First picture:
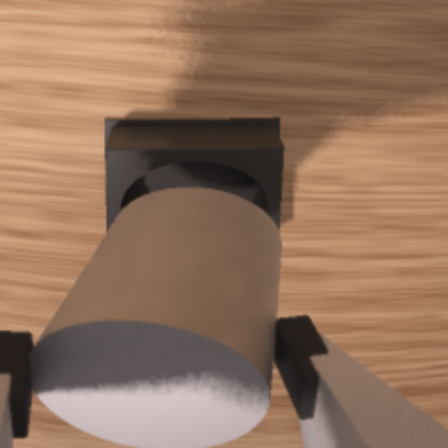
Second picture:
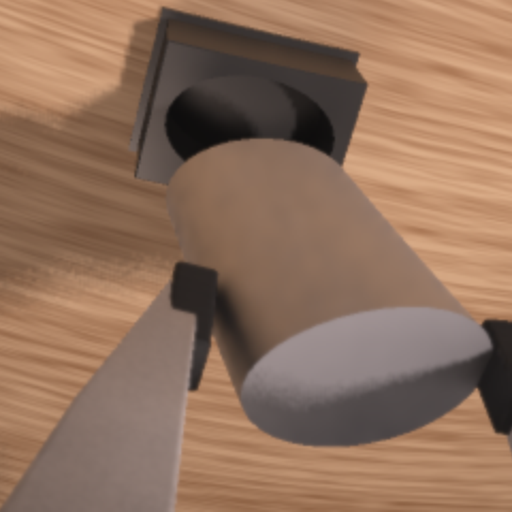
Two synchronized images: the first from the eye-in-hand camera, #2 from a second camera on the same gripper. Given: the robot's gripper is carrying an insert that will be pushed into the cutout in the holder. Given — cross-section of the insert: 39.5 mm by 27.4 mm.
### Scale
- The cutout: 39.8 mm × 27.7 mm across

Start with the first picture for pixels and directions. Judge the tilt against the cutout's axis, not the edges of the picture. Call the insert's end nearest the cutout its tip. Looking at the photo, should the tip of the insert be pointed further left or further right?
It should be pointed further left.
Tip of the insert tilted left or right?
Right
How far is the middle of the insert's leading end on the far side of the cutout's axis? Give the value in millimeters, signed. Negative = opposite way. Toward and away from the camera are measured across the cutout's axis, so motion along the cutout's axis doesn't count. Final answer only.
-3
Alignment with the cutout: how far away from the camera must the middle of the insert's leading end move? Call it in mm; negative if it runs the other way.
+3
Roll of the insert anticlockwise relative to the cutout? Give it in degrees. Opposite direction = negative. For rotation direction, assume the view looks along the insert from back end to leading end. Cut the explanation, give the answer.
0
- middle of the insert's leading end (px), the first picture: (195, 241)
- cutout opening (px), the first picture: (194, 209)
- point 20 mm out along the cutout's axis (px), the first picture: (197, 242)
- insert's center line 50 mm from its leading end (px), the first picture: (150, 371)
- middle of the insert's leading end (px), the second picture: (262, 200)
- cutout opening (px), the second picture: (250, 133)
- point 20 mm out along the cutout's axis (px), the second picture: (260, 171)
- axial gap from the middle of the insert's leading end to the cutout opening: 26 mm
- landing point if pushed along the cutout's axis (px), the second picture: (250, 147)
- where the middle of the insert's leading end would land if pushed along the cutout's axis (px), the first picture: (191, 197)
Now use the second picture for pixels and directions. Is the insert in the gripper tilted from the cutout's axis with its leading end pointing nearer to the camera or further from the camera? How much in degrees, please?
nearer, 4 degrees
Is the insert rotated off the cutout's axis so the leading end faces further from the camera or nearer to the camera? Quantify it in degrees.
nearer, 4 degrees
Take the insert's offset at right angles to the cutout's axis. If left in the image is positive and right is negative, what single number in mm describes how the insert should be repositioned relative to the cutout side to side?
-1 mm
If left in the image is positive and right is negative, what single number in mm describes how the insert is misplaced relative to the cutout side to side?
+1 mm
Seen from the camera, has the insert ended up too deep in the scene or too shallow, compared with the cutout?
Too deep
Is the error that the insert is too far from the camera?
Yes
